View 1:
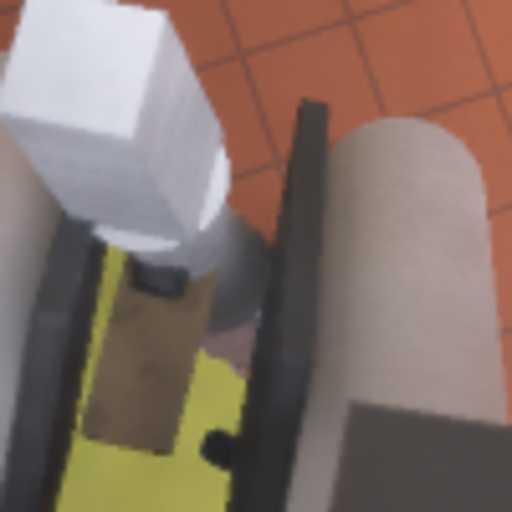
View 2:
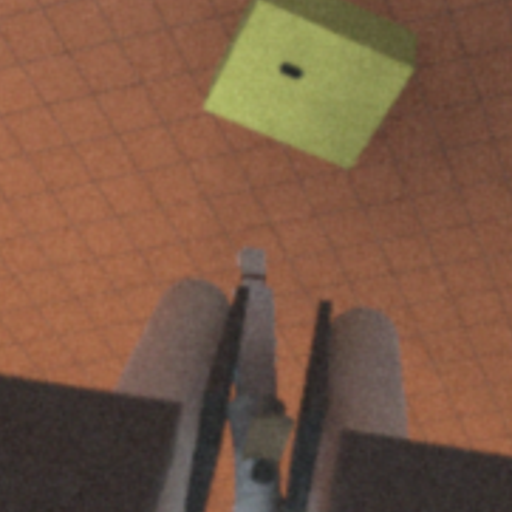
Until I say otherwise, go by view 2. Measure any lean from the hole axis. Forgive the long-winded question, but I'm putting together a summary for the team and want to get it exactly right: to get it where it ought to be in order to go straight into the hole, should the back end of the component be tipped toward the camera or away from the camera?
Toward
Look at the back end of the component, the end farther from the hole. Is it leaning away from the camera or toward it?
Away
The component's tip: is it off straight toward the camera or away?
Toward, by 2.8°.
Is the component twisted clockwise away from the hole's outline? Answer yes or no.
No
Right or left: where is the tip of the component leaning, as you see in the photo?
left
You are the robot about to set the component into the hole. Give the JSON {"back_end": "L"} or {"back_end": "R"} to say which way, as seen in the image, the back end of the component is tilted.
{"back_end": "R"}
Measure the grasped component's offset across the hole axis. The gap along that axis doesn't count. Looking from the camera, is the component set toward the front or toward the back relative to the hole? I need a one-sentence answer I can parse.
It is set toward the back.
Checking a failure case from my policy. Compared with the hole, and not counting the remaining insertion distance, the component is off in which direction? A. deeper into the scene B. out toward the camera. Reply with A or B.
A
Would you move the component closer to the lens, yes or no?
Yes
